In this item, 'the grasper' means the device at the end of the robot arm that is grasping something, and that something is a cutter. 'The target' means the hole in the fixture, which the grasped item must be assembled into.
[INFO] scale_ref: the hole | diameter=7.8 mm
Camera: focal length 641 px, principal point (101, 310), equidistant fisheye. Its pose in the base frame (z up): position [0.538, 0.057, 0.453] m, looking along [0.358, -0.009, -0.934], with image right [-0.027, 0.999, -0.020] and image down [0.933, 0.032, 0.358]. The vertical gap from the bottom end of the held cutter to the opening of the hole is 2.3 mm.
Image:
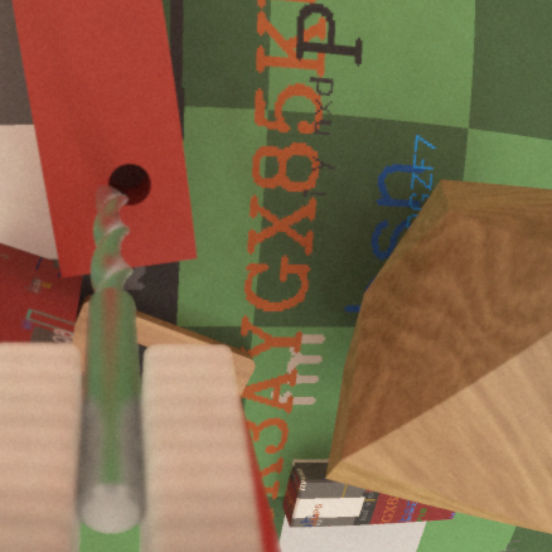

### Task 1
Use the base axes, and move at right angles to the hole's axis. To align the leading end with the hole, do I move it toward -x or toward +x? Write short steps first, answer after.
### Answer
Move to the right ≈ 3.3 mm, along [-0.03, 1.00, 0.00]
Move toward the bottom of the picture ≈ -1.5 mm, along [1.00, 0.03, 0.00]
x: 3.3 × -0.03 + -1.5 × 1.0 = -1.6 mm
=> -x

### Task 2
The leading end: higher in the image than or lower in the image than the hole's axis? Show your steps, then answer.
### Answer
Leading end at (111, 194), hole at (129, 184)
Gap along the axis ≈ 2.3 mm
Pushed straight in, it lands at (111, 192)
Its miss has a component of 8.0 px toward the bottom of the picture
Scale that way ≈ 5.41 px/mm
Offset = 8.0 / 5.41 = 1.5 mm
=> lower

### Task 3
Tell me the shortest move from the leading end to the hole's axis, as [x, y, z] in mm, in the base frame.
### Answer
[-1.6, 3.2, 0.0]

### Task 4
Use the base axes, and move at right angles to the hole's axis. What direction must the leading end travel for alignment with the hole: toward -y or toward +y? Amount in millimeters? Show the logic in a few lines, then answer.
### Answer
Move to the right ≈ 3.3 mm, along [-0.03, 1.00, 0.00]
Move toward the bottom of the picture ≈ -1.5 mm, along [1.00, 0.03, 0.00]
y: 3.3 × 1.0 + -1.5 × 0.03 = 3.3 mm
=> +y, 3.3 mm

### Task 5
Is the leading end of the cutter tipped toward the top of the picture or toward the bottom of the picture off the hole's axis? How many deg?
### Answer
up, 8°

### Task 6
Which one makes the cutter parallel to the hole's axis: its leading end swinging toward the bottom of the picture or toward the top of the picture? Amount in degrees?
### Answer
down, 8°

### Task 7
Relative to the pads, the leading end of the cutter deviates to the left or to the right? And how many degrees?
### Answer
0°
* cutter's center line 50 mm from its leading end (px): (111, 347)
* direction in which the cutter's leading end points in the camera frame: [0.01, -0.49, 0.87]
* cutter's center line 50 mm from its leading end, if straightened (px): (109, 284)
